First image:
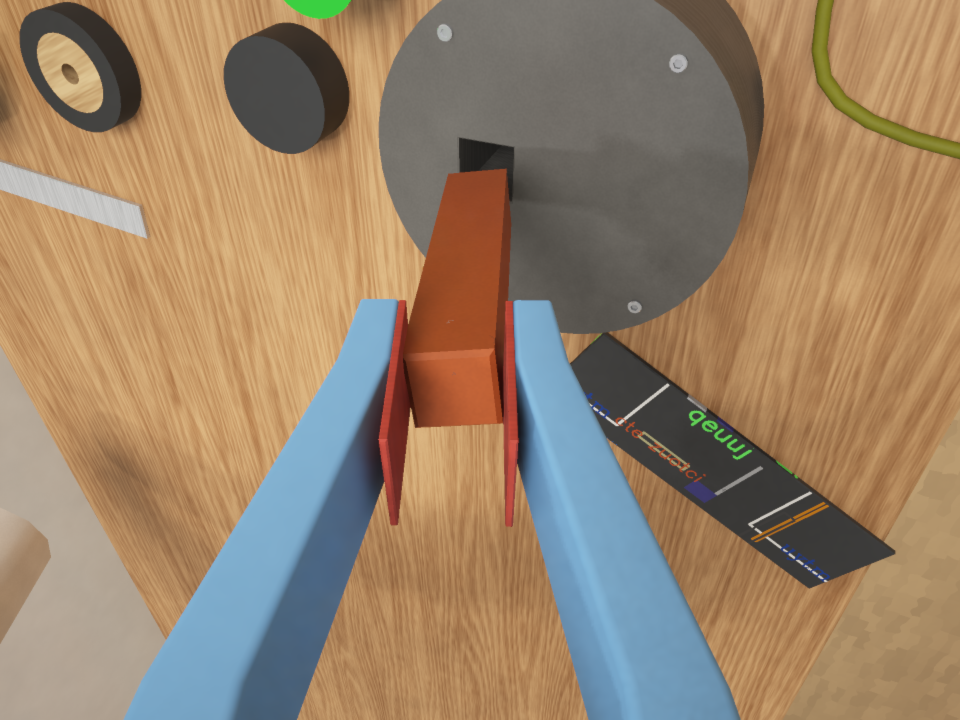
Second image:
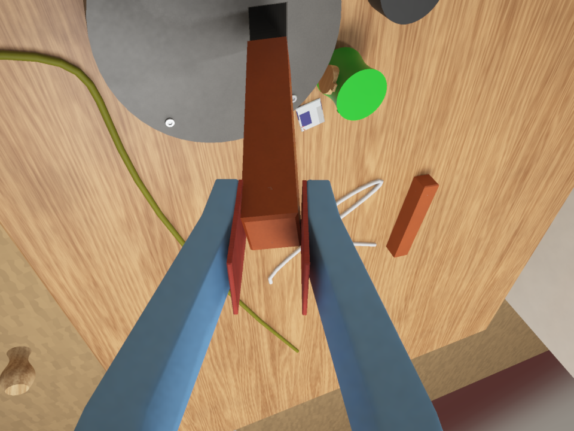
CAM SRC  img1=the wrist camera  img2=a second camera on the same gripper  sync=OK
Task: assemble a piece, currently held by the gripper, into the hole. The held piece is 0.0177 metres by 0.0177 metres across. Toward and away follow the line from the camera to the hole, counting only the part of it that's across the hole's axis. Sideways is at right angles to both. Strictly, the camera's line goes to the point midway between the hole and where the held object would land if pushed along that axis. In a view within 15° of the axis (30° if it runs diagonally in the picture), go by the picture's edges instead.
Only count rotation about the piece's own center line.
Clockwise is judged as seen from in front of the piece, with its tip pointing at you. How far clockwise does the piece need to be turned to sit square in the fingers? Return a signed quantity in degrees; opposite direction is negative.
-6
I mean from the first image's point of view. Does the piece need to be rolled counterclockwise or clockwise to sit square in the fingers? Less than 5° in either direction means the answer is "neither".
Clockwise
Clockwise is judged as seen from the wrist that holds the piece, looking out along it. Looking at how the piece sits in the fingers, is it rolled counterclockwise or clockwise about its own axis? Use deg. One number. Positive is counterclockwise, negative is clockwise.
6
